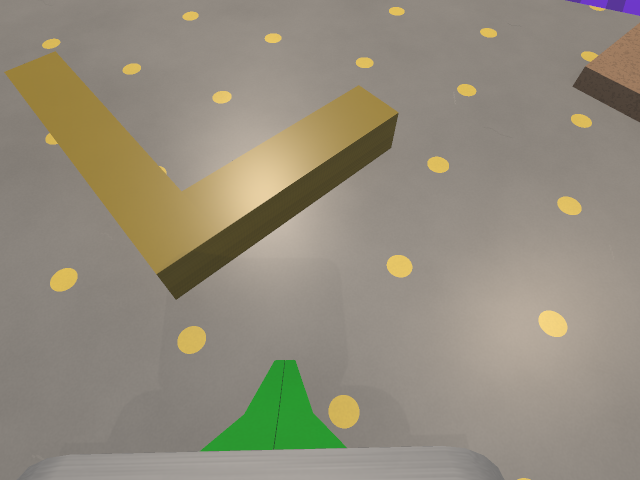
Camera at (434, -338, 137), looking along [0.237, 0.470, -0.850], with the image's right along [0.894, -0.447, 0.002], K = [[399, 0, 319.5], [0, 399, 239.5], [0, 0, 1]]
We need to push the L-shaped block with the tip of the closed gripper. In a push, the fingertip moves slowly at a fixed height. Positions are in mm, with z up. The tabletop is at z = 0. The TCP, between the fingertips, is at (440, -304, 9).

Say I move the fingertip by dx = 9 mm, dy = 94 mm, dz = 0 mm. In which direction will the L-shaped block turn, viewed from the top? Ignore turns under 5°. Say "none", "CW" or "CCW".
CCW

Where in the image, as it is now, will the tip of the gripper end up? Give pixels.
(215, 158)

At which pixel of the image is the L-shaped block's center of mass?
(183, 162)
